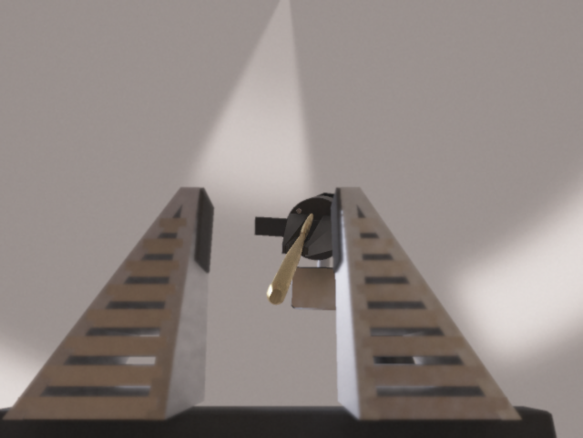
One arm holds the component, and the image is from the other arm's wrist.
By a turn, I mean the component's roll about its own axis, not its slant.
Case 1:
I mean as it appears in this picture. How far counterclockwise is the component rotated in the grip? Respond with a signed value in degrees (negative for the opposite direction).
-20
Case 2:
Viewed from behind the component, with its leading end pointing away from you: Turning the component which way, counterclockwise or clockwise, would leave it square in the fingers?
Clockwise
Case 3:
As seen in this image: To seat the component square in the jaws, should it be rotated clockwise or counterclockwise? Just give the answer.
Counterclockwise
